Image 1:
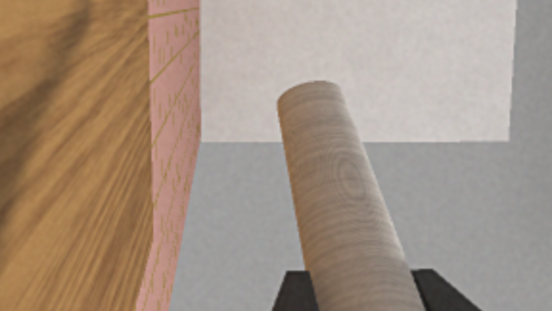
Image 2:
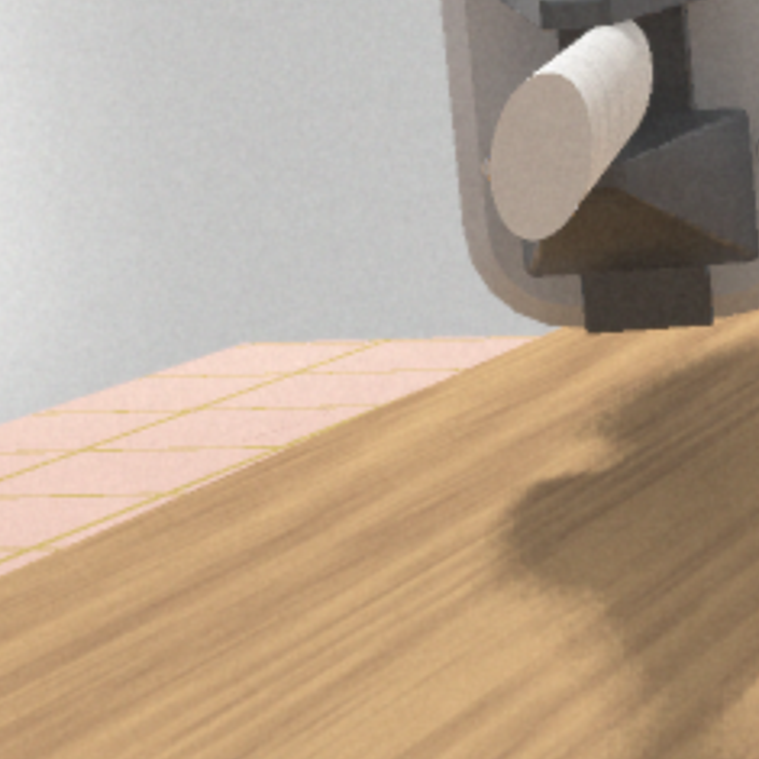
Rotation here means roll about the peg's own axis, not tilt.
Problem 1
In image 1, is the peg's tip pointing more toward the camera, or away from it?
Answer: Away
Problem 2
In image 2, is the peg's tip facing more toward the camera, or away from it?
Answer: Toward
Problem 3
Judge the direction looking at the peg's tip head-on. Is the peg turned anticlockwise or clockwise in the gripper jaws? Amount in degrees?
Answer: 14 degrees clockwise
